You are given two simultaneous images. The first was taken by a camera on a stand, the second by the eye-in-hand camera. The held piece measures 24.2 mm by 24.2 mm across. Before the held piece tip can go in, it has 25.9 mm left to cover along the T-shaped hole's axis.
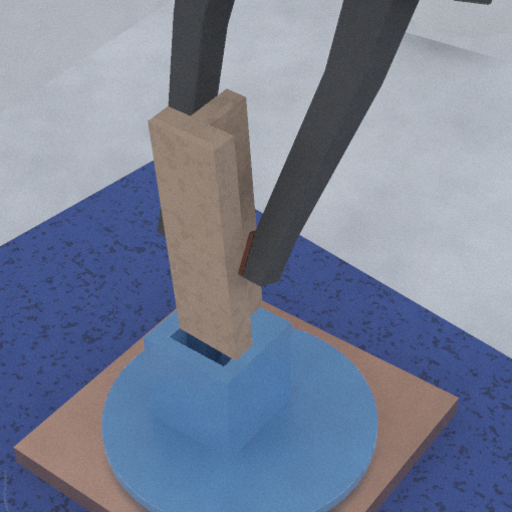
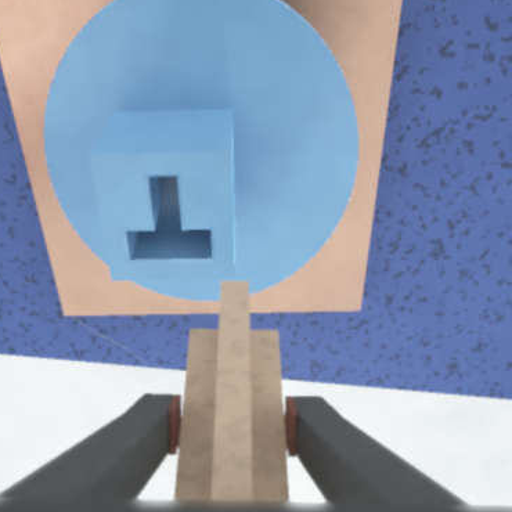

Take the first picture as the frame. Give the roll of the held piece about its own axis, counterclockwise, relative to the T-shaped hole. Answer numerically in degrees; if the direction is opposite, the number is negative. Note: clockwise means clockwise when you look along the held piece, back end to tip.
-2.2
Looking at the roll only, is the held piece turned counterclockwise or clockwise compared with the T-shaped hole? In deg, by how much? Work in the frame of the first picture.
2.2° clockwise
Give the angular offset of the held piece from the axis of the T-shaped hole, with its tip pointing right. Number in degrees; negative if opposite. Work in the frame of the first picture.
+3.0
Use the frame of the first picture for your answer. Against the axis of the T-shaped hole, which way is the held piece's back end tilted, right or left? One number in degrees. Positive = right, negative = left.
-3.0
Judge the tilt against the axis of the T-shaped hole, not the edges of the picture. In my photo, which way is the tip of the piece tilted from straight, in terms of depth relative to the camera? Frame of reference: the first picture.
Away from the camera
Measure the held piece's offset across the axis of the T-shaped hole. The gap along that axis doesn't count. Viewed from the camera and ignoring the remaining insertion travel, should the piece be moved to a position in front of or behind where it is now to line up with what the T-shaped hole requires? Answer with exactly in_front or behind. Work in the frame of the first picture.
behind
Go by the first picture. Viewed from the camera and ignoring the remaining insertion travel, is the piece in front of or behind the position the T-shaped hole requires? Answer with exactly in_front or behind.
in_front
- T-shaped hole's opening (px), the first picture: (217, 330)
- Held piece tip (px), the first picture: (231, 324)
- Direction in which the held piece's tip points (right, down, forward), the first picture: [0.08, 0.73, 0.68]
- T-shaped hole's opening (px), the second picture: (166, 221)
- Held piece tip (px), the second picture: (234, 316)
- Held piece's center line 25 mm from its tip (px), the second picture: (233, 379)
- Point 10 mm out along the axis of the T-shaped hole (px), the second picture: (163, 236)
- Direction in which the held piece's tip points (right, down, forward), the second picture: [0.01, -0.71, 0.70]
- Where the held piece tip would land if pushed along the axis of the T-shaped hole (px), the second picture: (235, 269)
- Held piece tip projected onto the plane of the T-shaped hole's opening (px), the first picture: (233, 379)
